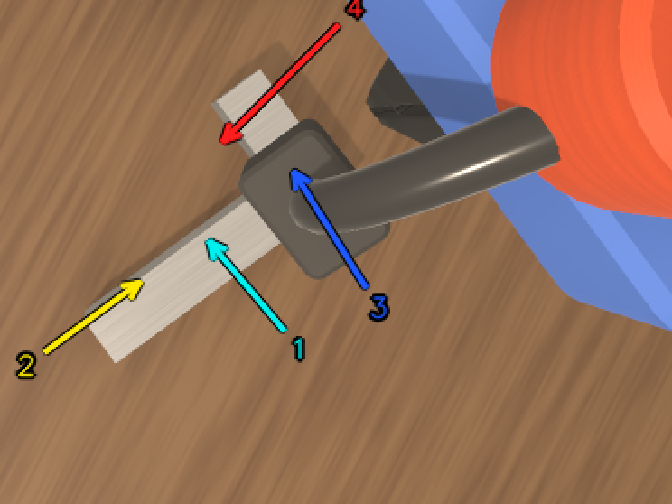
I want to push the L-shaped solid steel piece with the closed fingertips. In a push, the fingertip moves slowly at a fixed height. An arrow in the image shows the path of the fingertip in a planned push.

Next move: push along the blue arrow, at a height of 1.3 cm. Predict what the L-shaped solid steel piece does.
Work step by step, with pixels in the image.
The push goes from (365, 286) to (294, 172).
In the image, it goes mostly up.
The center of mass is at (225, 220).
The push's line passes right of the center of mass.
Pushing up, right of the center of mass, turns it counterclockwise.
Answer: It slides, and turns counterclockwise by about 20° (seen from above).
